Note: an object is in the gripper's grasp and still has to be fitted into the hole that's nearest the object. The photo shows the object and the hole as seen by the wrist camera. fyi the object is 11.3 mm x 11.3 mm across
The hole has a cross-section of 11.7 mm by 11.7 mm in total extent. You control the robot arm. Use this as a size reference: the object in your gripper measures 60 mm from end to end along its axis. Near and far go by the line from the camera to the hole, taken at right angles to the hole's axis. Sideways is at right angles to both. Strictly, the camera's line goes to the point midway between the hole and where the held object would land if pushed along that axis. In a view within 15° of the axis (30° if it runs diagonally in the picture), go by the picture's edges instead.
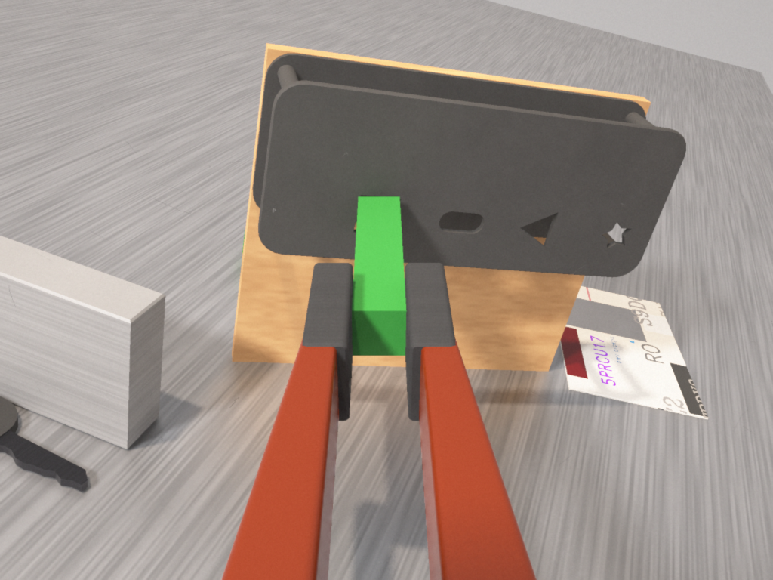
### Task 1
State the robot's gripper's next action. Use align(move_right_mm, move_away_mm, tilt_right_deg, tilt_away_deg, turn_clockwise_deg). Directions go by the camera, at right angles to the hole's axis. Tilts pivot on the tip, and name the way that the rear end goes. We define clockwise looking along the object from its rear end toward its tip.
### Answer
align(-0.5, 0.7, 10, 7, 11)

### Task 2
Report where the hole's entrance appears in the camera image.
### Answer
(377,215)

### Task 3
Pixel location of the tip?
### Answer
(378,215)

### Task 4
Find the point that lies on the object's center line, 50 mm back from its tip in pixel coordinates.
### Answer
(378,309)

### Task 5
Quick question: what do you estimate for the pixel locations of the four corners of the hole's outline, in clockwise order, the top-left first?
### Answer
(360,194), (401,198), (393,235), (353,232)

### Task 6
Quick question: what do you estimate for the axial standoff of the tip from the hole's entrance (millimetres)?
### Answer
1.5 mm

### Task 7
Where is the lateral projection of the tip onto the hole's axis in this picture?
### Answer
(378,218)

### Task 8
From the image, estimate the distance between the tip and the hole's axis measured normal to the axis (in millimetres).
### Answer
0.8 mm
